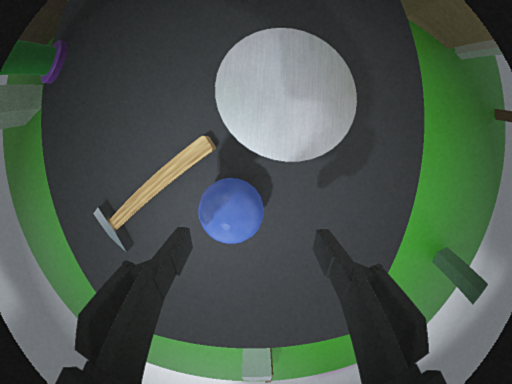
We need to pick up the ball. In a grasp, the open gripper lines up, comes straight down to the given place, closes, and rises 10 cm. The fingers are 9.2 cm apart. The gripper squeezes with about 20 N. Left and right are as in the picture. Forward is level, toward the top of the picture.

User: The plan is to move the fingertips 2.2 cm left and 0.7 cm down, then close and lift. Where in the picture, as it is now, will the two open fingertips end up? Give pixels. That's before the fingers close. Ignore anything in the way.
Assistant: (169, 231) and (283, 235)

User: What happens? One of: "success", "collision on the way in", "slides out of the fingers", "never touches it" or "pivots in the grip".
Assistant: never touches it

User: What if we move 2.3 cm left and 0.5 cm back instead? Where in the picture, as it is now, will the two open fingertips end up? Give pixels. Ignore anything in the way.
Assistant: (166, 240) and (283, 246)

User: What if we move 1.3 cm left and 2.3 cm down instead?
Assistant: (185, 222) and (291, 225)
